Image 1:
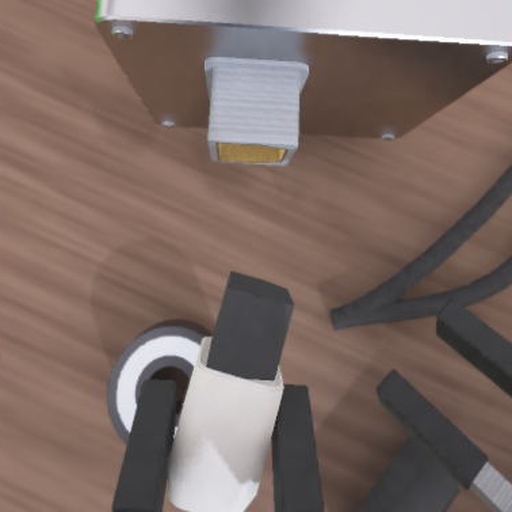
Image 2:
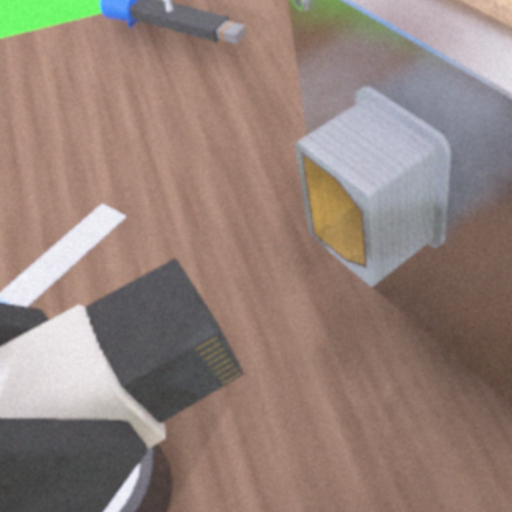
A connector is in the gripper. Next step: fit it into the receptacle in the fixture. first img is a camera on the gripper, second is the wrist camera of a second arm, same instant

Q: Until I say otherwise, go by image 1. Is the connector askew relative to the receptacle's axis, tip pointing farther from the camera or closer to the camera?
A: closer
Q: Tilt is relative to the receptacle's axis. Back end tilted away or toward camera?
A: away
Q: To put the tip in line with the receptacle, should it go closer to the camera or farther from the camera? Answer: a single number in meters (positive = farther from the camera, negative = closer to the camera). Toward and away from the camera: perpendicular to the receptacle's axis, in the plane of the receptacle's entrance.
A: 0.0007
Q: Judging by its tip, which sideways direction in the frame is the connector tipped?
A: Right
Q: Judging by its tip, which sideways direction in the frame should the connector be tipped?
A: Left
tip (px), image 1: (260,287)
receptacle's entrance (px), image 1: (251,154)
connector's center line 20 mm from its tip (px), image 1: (235,377)
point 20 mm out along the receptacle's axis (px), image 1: (246,238)
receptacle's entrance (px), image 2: (335,217)
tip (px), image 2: (214,322)
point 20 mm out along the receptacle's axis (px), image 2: (252,276)
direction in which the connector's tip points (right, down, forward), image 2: [0.85, -0.48, 0.22]
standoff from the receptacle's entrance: 0.0306 m
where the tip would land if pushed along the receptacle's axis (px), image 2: (348,224)
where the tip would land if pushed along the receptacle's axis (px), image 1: (266,154)
